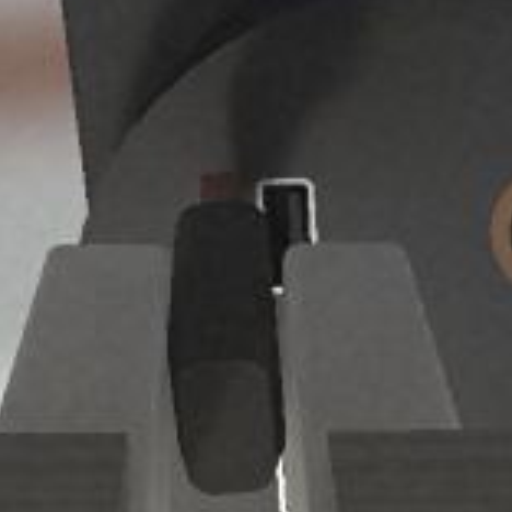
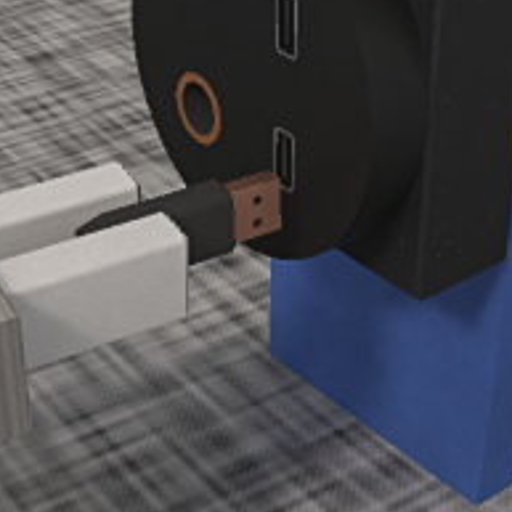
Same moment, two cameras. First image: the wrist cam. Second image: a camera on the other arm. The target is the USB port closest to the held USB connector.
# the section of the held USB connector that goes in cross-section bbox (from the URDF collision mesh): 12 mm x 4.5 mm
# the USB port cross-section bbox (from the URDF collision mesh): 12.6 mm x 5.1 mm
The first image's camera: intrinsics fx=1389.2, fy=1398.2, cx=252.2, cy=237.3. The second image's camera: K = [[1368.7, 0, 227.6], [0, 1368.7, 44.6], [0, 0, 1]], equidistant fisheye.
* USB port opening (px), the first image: (288, 236)
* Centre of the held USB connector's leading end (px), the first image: (226, 225)
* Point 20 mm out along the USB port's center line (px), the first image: (270, 319)
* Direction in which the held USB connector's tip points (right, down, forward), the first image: [-0.02, -0.37, 0.93]
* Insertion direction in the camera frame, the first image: [0.11, -0.41, 0.91]
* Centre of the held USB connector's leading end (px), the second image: (275, 199)
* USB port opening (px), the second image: (284, 159)
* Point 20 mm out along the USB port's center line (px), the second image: (207, 188)
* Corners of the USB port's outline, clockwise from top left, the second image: (276, 128), (292, 137), (291, 190), (276, 181)
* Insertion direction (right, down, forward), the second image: [0.80, -0.24, 0.55]
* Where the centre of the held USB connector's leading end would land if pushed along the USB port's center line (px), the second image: (301, 189)
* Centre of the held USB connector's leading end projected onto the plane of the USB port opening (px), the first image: (234, 200)
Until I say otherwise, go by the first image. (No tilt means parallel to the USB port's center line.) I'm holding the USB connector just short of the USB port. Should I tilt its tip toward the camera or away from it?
Toward the camera.
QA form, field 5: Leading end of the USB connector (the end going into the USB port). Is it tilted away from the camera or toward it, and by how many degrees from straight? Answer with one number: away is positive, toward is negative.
4°
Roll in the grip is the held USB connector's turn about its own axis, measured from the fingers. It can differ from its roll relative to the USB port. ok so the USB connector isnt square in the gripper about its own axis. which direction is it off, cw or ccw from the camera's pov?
ccw
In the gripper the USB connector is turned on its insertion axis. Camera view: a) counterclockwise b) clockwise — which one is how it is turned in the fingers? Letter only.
a
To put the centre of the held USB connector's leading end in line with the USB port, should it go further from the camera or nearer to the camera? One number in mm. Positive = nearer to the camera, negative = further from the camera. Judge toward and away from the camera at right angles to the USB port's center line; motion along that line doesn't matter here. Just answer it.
-2.6
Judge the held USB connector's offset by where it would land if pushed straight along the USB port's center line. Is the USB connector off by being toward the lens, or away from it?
Toward the lens, 2.6 mm.
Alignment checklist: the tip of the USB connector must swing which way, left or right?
right
